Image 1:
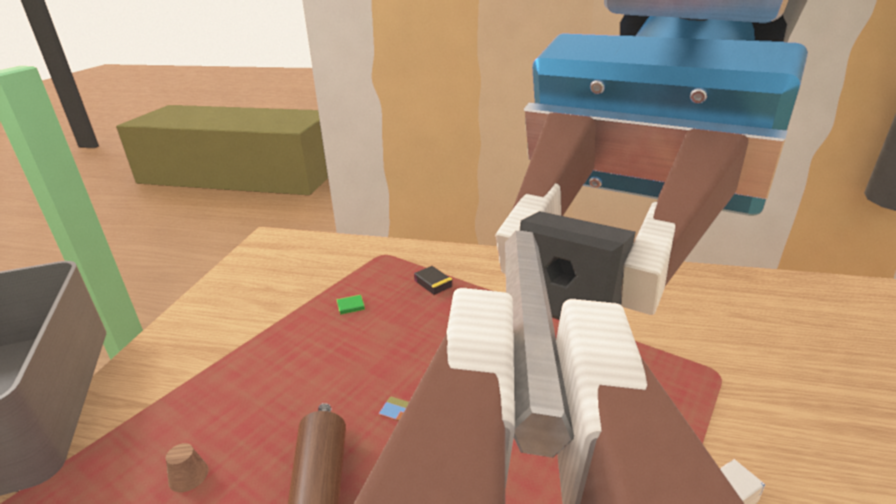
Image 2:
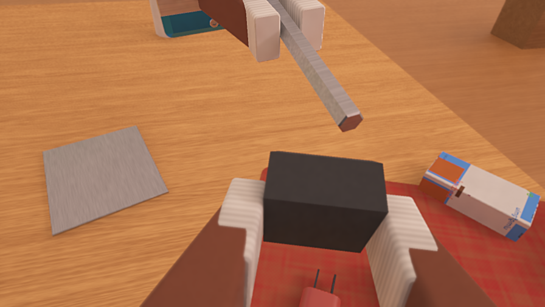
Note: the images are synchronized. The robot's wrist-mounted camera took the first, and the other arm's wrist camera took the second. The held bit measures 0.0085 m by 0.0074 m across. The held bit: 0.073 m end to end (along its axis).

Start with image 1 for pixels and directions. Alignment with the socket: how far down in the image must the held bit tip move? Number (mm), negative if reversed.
10
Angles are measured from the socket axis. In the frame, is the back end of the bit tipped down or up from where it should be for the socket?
down
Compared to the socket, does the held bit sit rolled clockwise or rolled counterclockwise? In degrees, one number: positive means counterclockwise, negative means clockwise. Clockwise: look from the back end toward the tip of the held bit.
-3
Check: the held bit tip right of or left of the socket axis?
Left
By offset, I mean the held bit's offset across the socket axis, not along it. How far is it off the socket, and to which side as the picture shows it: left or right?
7 mm to the left
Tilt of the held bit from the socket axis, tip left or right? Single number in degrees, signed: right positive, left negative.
-26
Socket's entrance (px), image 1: (560, 272)
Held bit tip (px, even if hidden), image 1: (521, 244)
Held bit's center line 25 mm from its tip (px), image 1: (525, 283)
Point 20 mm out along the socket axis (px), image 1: (531, 295)
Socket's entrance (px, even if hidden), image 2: (320, 174)
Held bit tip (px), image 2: (351, 123)
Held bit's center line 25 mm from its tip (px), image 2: (316, 71)
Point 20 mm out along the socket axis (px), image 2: (321, 124)
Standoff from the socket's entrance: 13 mm
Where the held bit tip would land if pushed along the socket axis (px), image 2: (353, 157)
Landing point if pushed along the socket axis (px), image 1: (540, 233)
